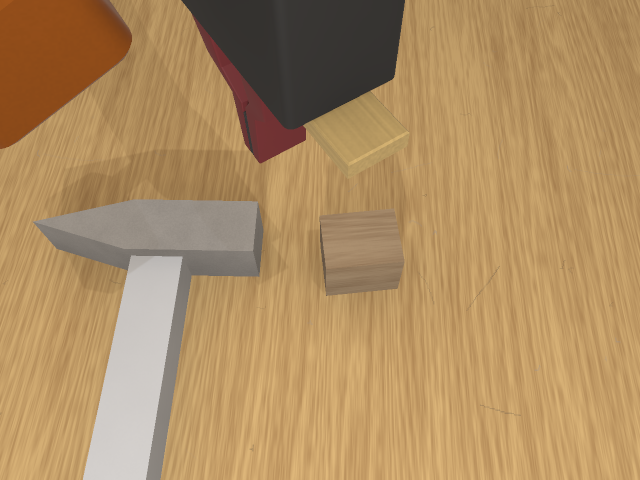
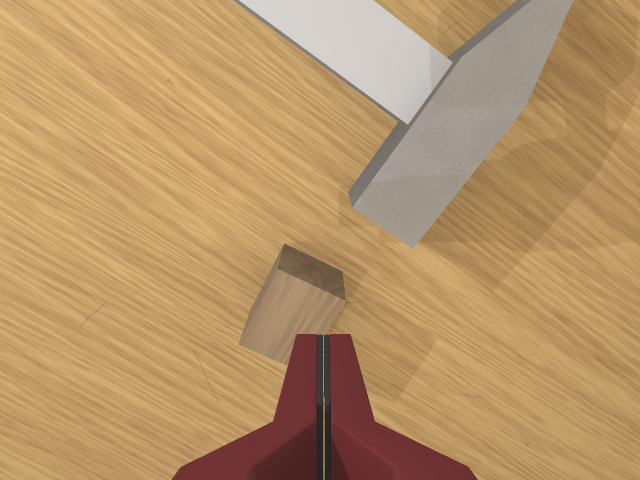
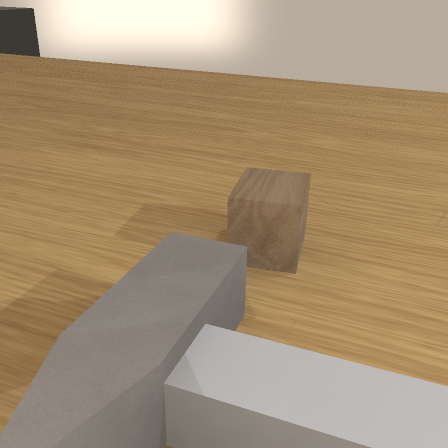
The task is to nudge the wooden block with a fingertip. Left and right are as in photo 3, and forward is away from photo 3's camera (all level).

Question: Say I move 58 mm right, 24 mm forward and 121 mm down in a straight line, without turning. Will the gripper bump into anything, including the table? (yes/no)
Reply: yes
